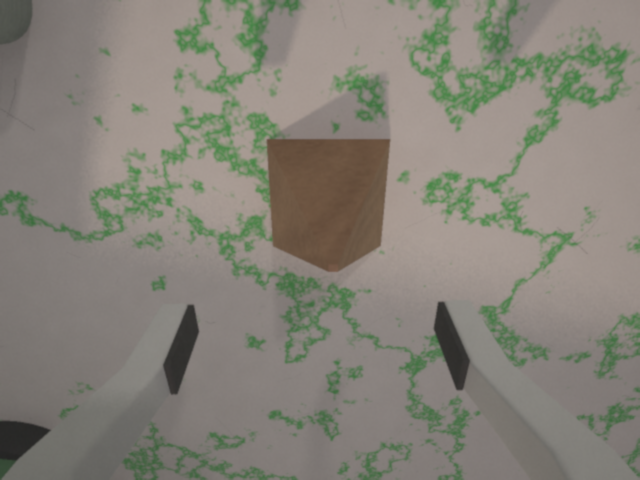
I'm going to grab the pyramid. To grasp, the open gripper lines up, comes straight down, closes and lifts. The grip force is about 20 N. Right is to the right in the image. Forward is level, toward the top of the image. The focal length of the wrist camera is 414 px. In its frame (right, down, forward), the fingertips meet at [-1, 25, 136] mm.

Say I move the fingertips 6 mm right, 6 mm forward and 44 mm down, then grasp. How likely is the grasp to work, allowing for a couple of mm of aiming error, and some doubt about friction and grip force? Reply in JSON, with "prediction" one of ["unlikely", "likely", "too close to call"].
{"prediction": "likely"}
